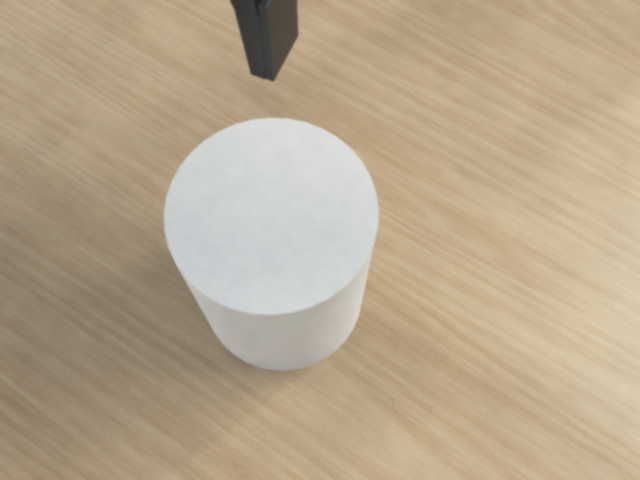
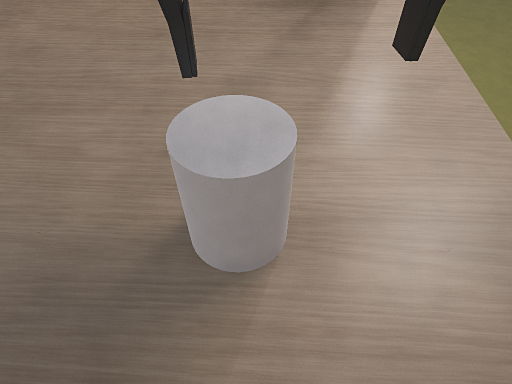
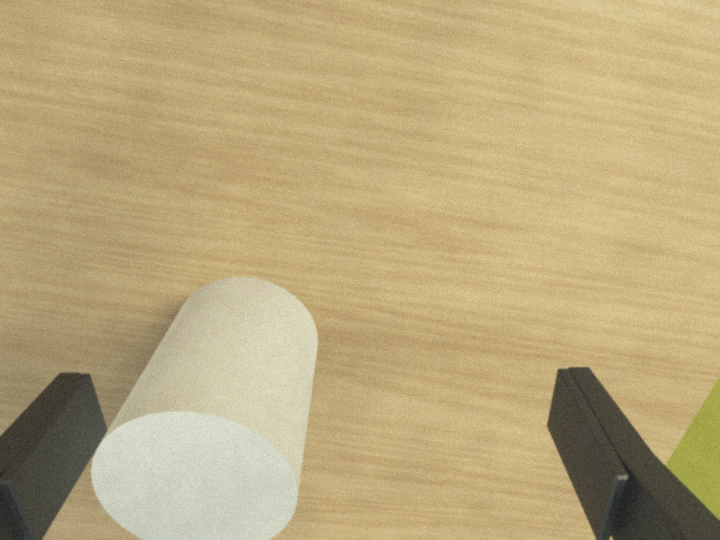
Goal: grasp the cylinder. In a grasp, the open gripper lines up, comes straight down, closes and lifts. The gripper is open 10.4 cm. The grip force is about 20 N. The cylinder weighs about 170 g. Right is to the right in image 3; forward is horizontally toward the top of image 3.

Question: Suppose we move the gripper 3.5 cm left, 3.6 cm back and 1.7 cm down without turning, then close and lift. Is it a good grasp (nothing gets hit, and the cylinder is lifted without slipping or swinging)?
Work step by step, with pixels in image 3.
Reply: Open fingertips: (35, 459) and (391, 455)
Their height above the table: 6.7 cm
Way in: clear.
The fingers overlap it by 0.8 cm from their tips.
Width at the pads: 5.6 cm
Once gripped, the pads press on it head-on.
Weight: about 170 g
Center of mass: (226, 400), 0.4 cm horizontally from the middle of where it's gripped
The pads can hold that.
Answer: Yes
